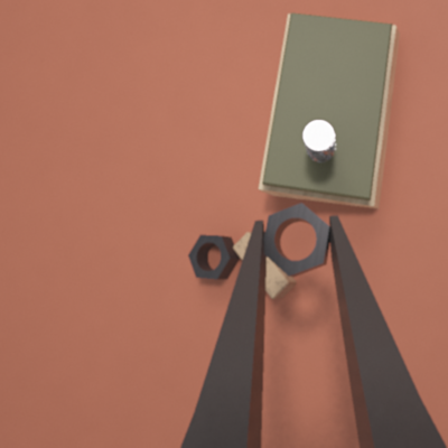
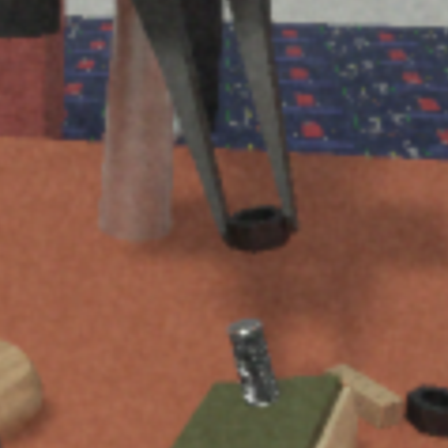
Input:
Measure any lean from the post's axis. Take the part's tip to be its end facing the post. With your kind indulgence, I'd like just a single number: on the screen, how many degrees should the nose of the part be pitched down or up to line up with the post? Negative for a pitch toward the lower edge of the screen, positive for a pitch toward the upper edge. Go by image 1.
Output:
+5°
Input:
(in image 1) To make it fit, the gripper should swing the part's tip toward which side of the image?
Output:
Left
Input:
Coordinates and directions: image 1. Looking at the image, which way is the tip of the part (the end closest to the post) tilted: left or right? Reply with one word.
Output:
right
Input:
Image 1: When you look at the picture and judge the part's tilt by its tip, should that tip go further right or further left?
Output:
The tip should go further left.
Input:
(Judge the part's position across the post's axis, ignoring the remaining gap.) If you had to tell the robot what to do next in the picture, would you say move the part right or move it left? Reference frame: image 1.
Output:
I'd say move it right.
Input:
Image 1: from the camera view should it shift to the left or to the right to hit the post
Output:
to the right
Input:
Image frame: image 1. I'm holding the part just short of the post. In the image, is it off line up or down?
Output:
down
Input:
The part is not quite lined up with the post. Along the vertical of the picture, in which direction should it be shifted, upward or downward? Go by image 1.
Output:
Upward
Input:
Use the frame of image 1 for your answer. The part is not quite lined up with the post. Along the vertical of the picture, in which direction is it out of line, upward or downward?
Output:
Downward
